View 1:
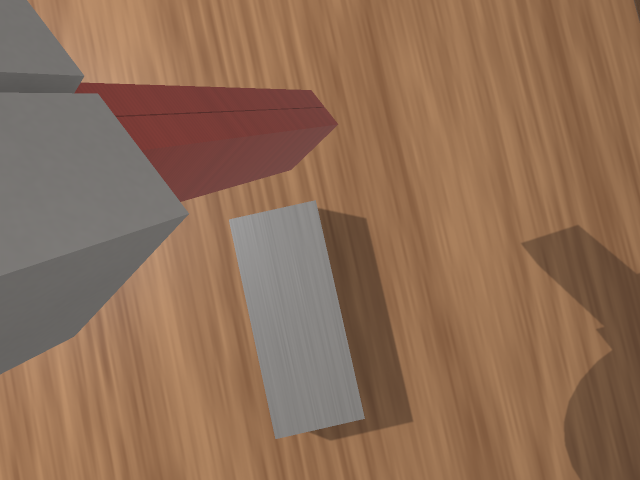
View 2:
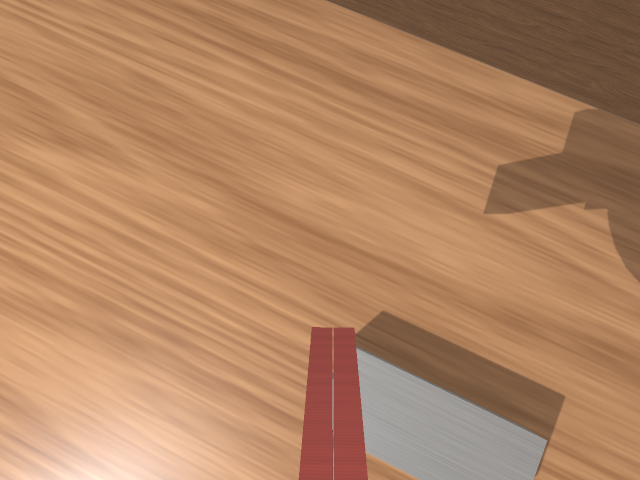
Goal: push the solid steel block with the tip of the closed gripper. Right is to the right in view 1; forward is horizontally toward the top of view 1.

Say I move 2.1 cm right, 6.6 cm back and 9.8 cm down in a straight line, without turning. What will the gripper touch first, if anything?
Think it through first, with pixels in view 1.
Path of the gripper's tip: (303, 131) to (359, 348)
Height above the table: 9.0 cm to -0.8 cm
After 8.0 cm, a finger hits the solid steel block at (340, 319).
Answer: The solid steel block
